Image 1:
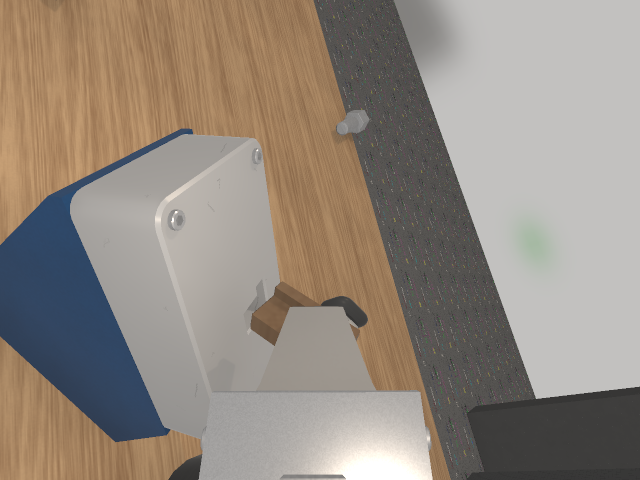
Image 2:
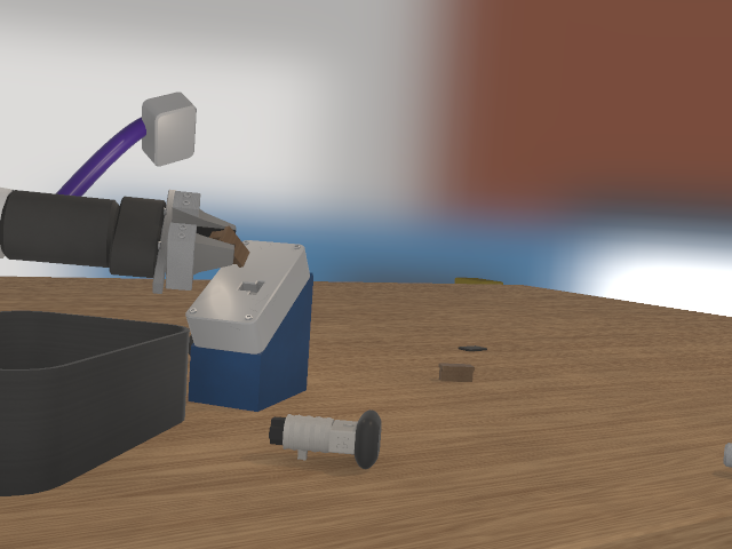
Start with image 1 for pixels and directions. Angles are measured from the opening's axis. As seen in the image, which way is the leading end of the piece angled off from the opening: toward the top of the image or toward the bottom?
top
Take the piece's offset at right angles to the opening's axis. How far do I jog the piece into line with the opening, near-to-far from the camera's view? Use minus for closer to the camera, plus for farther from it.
+18.2 mm
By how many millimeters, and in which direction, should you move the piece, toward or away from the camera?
18.2 mm away from the camera
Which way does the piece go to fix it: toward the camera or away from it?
Away from the camera, 18.2 mm.
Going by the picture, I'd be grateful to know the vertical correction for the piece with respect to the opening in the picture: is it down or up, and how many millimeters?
Down, 0.7 mm
